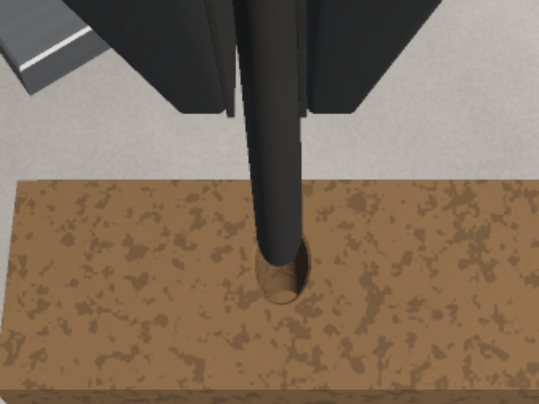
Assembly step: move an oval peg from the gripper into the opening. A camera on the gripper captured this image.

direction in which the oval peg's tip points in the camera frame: [0.00, 0.45, 0.89]
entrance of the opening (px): (281, 261)
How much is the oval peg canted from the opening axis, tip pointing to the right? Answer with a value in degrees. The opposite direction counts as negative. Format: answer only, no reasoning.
0
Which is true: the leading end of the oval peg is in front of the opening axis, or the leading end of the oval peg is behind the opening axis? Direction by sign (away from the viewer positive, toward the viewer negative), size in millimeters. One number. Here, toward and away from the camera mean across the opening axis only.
1
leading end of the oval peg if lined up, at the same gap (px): (279, 234)
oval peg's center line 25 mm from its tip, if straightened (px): (274, 152)
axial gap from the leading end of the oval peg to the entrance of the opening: 11 mm
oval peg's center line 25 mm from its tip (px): (274, 151)
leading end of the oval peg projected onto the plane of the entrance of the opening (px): (281, 257)
